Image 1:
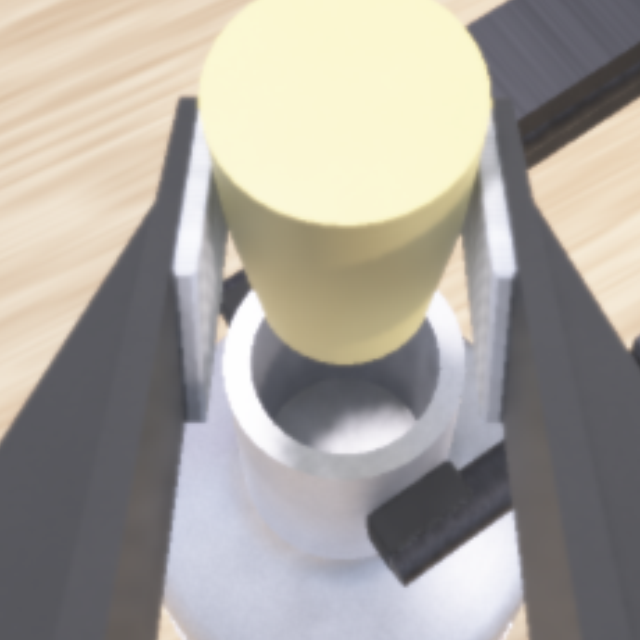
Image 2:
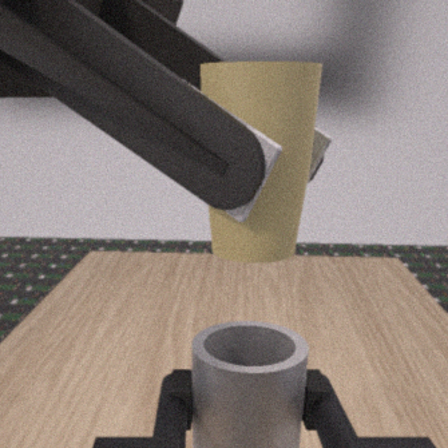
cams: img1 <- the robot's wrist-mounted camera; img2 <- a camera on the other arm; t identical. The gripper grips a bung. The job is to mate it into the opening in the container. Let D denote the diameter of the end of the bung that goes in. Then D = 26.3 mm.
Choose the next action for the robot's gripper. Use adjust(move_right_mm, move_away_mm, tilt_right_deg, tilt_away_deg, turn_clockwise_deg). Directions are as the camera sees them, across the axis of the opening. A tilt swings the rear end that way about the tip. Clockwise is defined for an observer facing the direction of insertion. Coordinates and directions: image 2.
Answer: adjust(0.1, 0.0, 0, 0, 0)
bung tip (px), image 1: (345, 279)
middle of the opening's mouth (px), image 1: (344, 359)
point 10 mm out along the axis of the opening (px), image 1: (345, 333)
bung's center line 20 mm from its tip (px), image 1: (345, 206)
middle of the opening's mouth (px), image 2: (249, 344)
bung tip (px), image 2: (253, 250)
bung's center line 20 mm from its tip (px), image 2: (256, 173)
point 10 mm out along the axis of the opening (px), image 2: (251, 312)
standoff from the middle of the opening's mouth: 2.78 cm
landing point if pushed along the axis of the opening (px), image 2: (249, 344)
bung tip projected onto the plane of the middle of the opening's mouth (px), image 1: (344, 360)
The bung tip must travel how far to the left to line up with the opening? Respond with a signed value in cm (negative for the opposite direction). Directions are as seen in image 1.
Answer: 0.00
